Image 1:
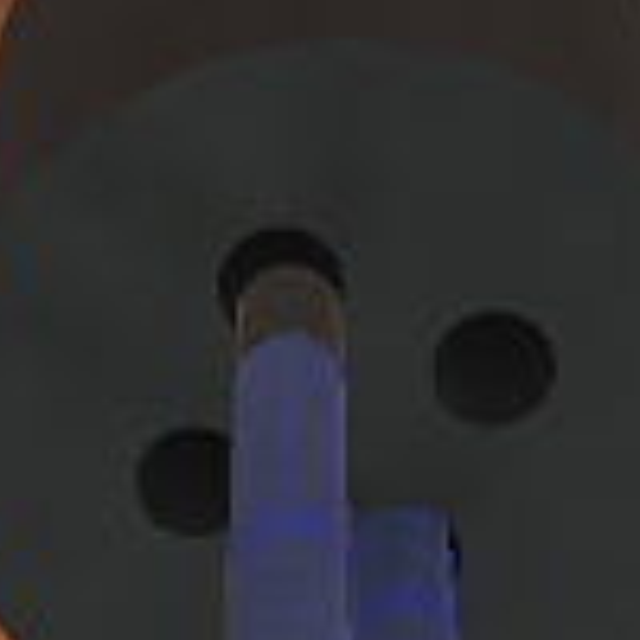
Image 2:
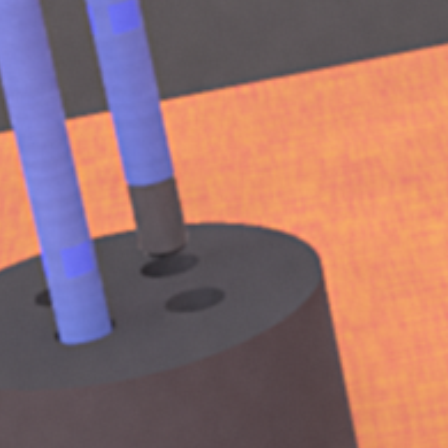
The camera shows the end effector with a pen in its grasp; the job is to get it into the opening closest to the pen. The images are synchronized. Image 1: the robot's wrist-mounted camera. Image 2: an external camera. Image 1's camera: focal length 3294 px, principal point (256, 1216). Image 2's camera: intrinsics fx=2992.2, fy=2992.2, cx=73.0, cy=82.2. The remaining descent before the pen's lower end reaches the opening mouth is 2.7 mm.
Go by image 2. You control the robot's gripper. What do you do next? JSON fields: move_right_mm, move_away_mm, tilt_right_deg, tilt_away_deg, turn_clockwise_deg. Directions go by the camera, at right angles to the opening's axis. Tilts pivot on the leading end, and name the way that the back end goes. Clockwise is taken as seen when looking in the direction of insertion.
{"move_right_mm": 0.1, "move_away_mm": 0.7, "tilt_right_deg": 0, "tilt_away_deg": 0, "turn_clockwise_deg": 0}
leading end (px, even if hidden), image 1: (289, 309)
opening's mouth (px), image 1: (281, 287)
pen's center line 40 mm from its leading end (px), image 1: (288, 597)
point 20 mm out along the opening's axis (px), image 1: (281, 419)
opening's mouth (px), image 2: (169, 265)
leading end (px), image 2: (165, 250)
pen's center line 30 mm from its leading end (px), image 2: (125, 59)
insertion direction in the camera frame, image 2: [0.21, 0.94, 0.28]
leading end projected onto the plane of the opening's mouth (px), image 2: (169, 267)
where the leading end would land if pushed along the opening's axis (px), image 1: (289, 292)

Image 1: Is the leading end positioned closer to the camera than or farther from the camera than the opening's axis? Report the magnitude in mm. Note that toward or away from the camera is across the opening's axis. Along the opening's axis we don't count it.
farther, 0.4 mm
